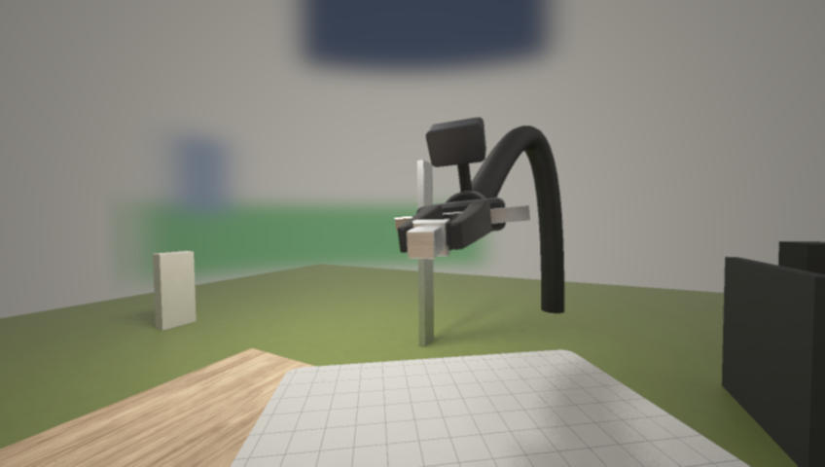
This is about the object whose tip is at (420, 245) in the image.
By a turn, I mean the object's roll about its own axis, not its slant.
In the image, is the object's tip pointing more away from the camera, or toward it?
Toward
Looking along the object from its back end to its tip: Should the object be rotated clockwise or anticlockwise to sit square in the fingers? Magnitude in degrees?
Clockwise, 4.3°
